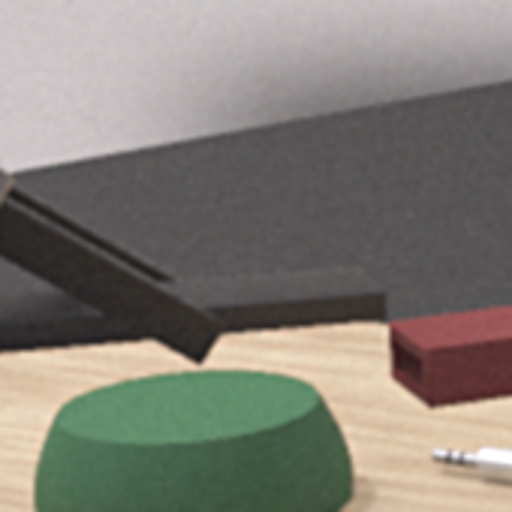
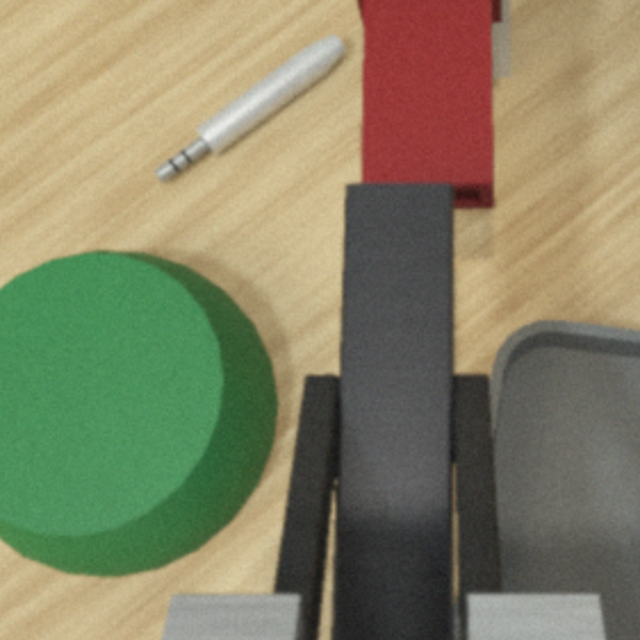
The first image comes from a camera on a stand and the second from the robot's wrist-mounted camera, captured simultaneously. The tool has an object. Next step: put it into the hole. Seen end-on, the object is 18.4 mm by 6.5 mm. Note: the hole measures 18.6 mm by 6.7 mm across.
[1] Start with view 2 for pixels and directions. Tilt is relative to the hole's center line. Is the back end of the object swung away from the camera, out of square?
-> No
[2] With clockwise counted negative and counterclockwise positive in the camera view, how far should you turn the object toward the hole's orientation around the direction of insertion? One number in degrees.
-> +4°
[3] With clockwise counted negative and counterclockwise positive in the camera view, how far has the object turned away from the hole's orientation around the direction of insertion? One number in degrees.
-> -4°
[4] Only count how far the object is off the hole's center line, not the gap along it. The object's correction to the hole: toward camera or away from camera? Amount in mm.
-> Away from camera, 13.8 mm.
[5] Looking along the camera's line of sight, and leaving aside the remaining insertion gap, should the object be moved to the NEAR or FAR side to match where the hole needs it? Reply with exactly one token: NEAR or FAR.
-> FAR
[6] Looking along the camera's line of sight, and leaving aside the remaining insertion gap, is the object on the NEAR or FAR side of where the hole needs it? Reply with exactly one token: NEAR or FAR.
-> NEAR
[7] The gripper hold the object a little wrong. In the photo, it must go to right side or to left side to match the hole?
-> Right side
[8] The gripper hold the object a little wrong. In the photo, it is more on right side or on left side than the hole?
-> Left side
